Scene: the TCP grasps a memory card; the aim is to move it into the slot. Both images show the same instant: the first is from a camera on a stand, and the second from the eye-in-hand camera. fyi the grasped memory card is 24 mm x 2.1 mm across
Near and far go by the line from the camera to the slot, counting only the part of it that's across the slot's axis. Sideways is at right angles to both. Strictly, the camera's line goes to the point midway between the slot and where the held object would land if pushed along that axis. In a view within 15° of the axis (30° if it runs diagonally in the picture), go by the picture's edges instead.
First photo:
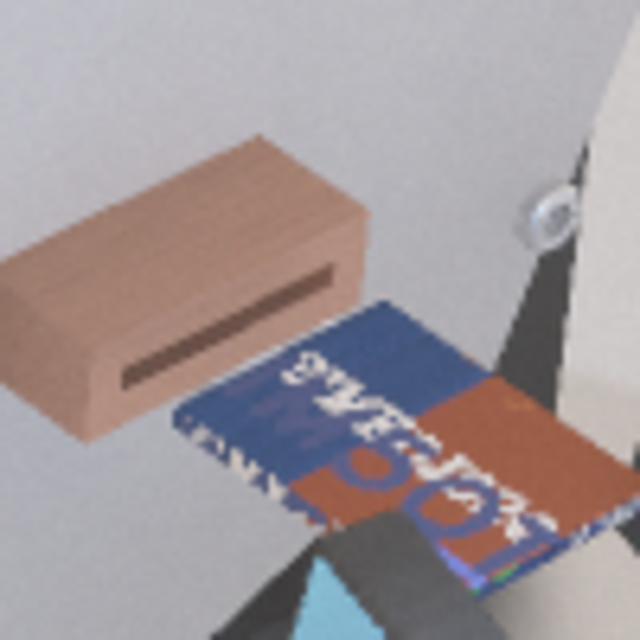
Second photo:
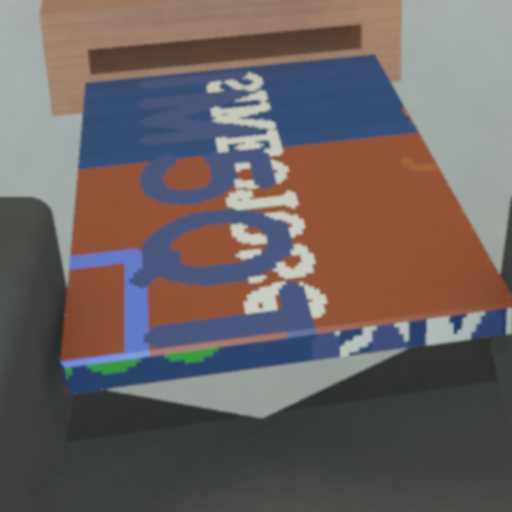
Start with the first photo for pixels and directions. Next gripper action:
It's lined up and straight, so slide it straight in.
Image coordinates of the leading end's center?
(278, 360)
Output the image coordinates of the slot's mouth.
(229, 326)
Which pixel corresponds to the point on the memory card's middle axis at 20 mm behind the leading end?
(447, 479)
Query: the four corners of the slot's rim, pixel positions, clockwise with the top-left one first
(122, 369), (335, 261), (333, 284), (120, 392)
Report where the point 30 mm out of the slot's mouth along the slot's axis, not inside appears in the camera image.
(481, 504)
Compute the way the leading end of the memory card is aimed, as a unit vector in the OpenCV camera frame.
[-0.70, -0.41, 0.58]
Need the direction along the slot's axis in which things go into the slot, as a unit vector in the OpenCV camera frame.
[-0.70, -0.41, 0.58]
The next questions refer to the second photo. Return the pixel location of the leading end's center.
(233, 78)
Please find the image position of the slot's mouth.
(227, 49)
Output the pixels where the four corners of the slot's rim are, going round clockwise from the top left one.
(87, 49), (361, 23), (361, 48), (90, 75)
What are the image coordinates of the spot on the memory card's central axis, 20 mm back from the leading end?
(265, 217)
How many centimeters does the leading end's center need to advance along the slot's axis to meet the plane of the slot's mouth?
0.60 cm
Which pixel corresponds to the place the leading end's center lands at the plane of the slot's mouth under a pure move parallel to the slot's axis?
(226, 48)
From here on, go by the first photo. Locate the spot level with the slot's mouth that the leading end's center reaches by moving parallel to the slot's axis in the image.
(228, 325)
